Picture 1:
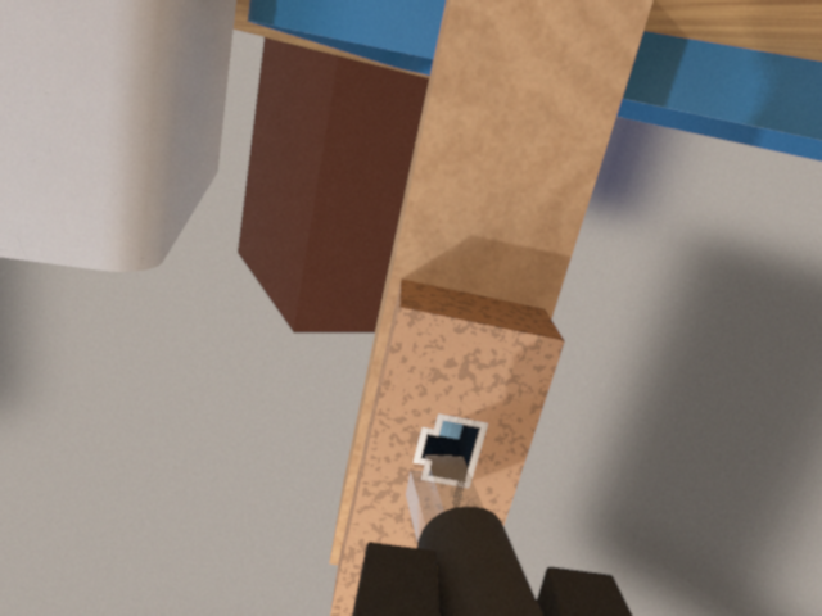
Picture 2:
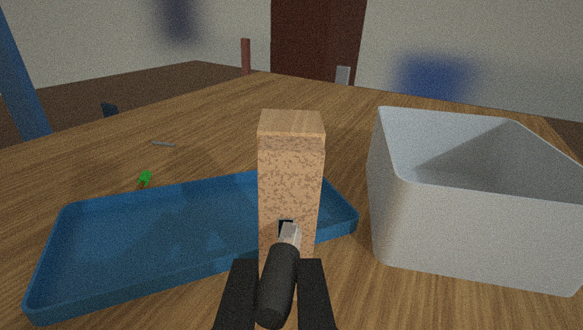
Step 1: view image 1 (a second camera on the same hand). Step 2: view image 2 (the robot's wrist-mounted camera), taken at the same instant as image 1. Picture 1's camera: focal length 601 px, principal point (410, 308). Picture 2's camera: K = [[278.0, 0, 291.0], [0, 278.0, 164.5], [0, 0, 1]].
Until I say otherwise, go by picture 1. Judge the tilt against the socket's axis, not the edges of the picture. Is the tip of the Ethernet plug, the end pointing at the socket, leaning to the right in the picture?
No
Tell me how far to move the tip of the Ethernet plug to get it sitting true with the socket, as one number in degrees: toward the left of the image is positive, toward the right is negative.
-9°
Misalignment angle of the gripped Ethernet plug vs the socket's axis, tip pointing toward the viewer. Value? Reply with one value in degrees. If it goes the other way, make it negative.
4
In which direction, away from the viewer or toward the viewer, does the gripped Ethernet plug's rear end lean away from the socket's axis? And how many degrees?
4 degrees away
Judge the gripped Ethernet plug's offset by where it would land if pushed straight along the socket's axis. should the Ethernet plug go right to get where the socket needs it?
yes
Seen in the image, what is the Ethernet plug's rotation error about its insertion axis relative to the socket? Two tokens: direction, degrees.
anticlockwise 3
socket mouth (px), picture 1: (454, 451)
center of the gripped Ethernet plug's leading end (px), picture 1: (438, 482)
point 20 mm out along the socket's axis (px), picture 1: (462, 525)
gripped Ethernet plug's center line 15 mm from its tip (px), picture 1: (458, 544)
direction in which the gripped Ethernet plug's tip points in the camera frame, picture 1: [-0.17, -0.37, 0.91]
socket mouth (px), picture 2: (285, 228)
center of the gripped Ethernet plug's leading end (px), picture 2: (290, 231)
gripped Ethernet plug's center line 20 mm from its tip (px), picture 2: (282, 263)
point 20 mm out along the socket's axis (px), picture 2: (285, 260)
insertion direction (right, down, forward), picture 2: [-0.01, -0.50, 0.87]
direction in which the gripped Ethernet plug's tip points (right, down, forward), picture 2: [0.16, -0.48, 0.86]
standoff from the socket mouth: 5 mm
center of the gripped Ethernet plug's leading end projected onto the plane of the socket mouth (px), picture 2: (290, 223)
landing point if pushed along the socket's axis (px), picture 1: (436, 465)
